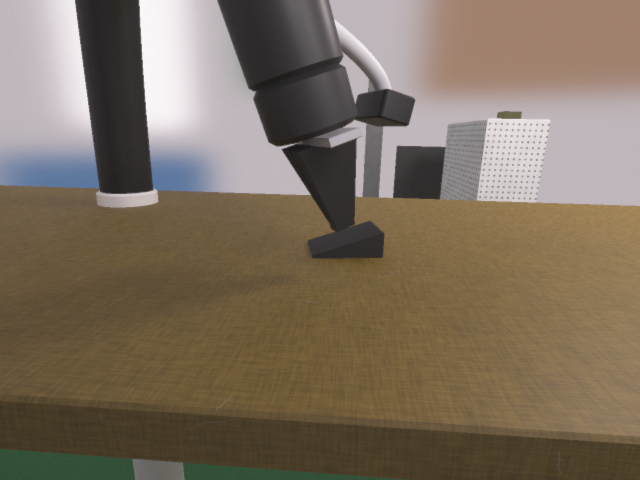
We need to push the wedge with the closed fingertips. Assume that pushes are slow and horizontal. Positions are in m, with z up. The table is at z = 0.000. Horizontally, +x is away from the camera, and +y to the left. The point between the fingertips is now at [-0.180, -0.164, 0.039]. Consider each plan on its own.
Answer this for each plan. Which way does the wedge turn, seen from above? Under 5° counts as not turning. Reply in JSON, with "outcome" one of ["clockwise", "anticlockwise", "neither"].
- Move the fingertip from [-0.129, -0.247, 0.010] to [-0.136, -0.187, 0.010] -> {"outcome": "clockwise"}
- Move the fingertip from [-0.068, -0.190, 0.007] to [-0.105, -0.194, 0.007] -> {"outcome": "clockwise"}
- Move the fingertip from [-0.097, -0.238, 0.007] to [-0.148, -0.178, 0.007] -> {"outcome": "clockwise"}
